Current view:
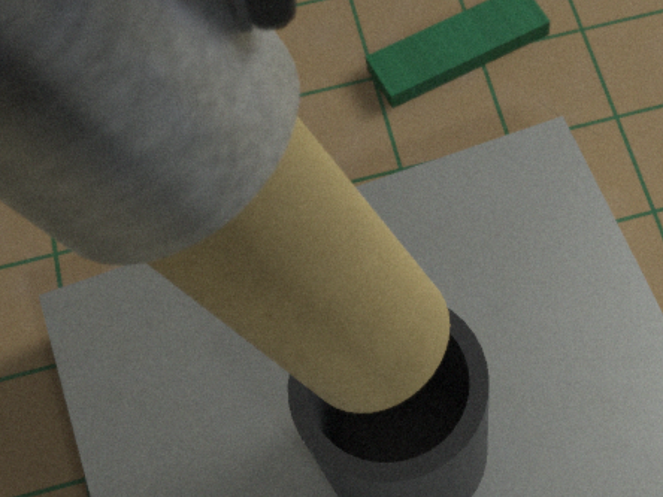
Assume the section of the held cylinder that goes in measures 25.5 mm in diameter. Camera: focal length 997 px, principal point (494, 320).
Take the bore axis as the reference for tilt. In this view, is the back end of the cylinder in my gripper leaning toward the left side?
Yes
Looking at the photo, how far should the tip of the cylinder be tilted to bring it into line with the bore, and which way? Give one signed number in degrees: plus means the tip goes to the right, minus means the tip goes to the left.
-17°
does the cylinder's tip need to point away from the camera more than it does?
yes
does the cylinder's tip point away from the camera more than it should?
no
